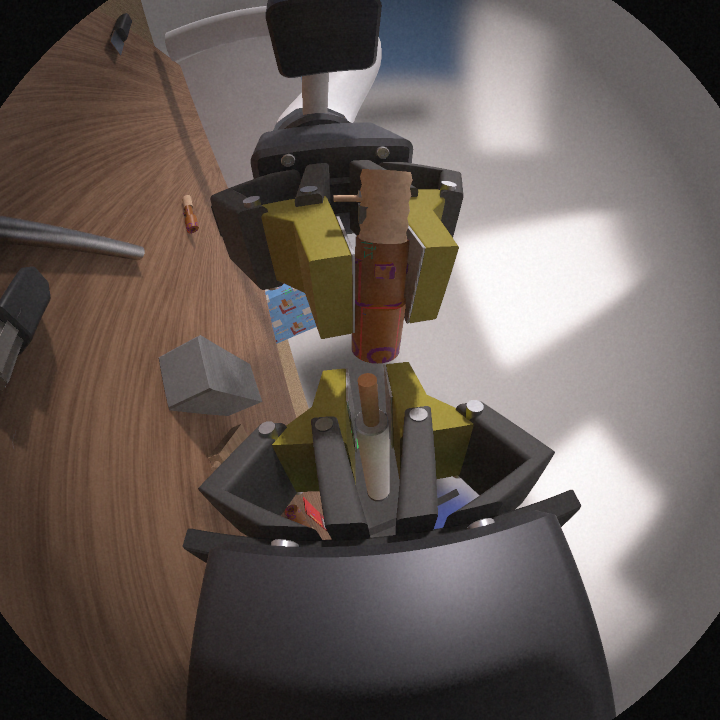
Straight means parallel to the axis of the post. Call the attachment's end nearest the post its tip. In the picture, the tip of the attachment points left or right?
left

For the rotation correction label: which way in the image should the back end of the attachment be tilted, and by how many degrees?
Left, 7°

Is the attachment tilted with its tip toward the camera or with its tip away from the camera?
It's tilted 2° with its tip toward the camera.

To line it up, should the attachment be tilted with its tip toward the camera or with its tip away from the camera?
Tilt it 2° with its tip away from the camera.

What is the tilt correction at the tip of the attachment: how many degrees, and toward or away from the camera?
2° away from the camera

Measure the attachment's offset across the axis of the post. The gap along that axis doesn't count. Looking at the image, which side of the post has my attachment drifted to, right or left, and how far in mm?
Right, 3.1 mm

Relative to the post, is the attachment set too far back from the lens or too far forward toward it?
Too far back from the lens, 1.5 mm.

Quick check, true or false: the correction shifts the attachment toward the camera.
True
